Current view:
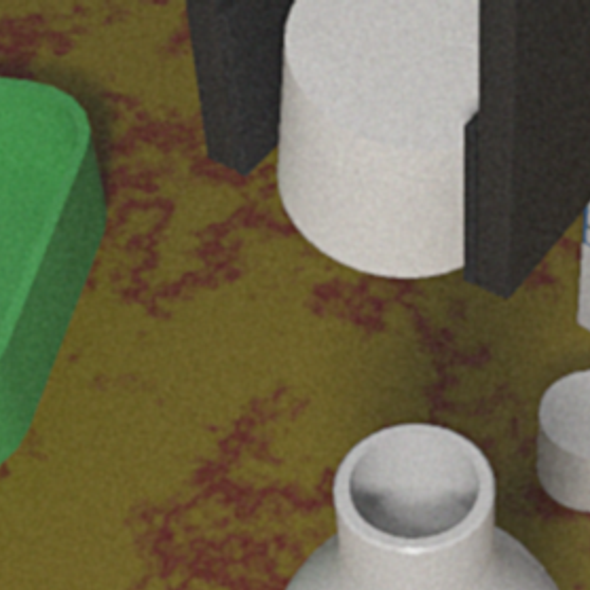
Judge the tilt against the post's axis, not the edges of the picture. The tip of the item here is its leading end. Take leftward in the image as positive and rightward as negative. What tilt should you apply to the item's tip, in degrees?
-7°
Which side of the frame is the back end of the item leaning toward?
Right
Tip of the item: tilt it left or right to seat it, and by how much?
Right by 7°
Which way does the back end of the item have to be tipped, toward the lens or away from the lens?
Away from the lens
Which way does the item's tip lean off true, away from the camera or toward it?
Away
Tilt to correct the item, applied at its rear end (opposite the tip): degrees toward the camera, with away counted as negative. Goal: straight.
-7°
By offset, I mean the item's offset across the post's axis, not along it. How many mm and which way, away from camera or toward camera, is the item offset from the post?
0.8 mm away from the camera.
